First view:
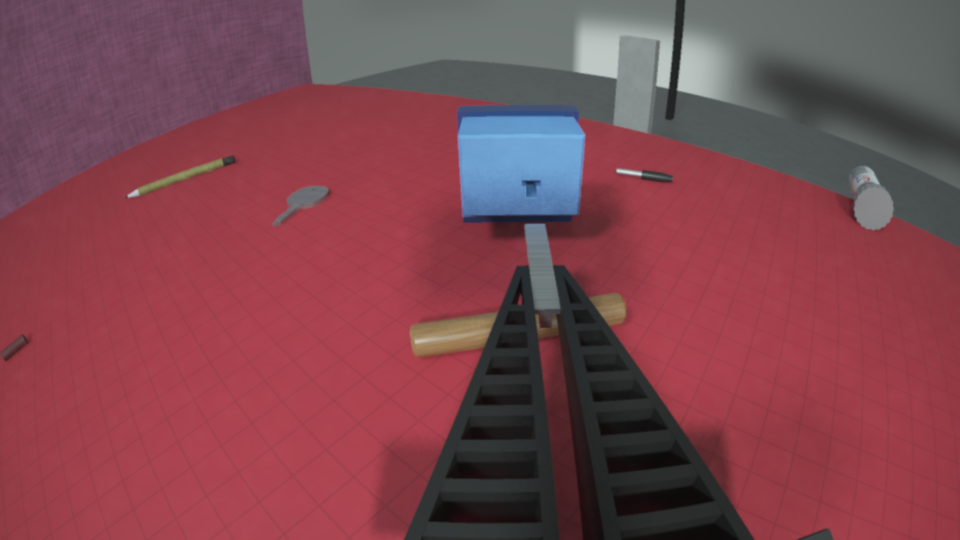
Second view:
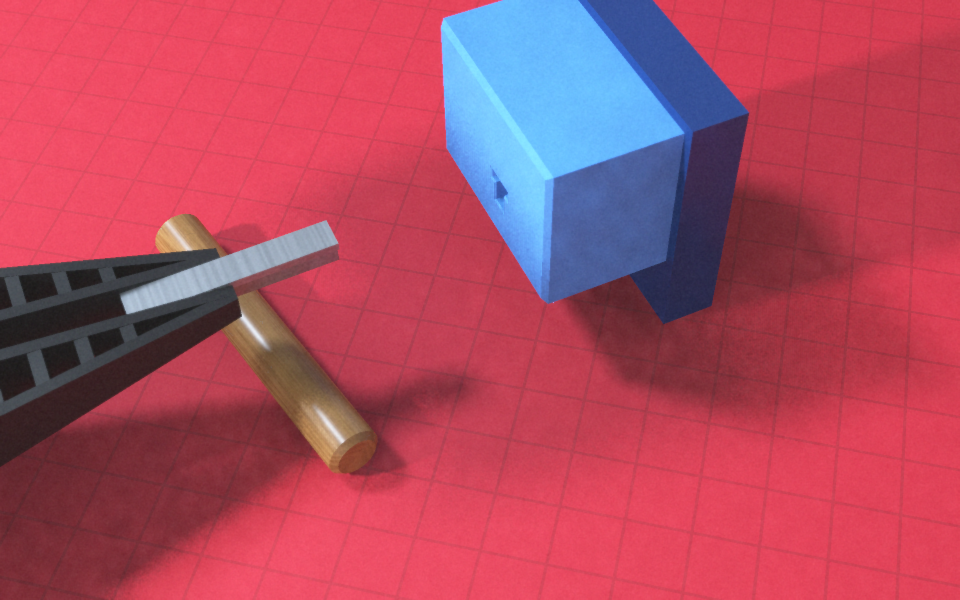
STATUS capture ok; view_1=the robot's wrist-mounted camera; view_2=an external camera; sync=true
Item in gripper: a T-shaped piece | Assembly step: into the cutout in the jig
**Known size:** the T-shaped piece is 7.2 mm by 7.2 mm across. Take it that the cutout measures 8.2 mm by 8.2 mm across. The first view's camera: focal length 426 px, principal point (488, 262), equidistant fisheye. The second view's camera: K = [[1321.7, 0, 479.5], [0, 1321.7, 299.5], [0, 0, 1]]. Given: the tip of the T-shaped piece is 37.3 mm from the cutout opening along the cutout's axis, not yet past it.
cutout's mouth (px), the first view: (531, 189)
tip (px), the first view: (534, 232)
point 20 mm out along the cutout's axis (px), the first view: (534, 210)
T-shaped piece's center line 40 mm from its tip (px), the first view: (545, 307)
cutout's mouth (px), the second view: (499, 193)
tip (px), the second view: (334, 243)
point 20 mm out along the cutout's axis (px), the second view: (413, 222)
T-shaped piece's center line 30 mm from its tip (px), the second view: (197, 292)
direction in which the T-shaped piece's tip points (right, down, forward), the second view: [0.91, -0.35, 0.23]
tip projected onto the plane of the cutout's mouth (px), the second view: (496, 188)
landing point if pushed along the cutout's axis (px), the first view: (527, 189)
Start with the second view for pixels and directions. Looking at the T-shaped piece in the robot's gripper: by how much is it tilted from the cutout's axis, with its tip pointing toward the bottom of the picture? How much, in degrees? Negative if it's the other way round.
-1
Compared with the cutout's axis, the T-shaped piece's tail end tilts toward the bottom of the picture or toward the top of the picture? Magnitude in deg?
down, 1°
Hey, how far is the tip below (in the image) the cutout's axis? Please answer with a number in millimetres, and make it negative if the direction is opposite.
-1
